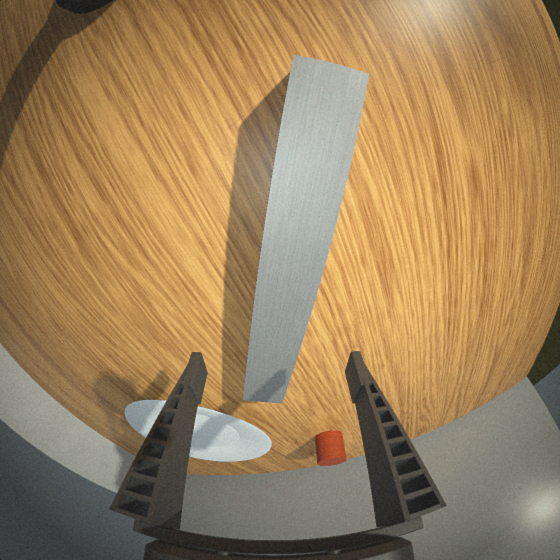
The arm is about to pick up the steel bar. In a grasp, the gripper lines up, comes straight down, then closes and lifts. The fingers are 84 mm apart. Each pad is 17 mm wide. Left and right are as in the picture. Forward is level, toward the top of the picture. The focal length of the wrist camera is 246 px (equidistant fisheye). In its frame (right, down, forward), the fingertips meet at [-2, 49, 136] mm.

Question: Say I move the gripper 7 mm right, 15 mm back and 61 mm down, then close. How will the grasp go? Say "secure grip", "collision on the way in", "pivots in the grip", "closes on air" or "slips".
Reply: pivots in the grip

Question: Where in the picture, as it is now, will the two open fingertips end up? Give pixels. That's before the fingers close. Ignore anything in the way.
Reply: [232, 317] and [335, 316]

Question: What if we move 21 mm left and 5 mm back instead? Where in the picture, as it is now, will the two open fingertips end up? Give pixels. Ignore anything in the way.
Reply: [174, 365] and [311, 369]

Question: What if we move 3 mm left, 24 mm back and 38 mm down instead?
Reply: [217, 345] and [326, 345]

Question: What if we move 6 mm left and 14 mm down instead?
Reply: [200, 345] and [333, 345]
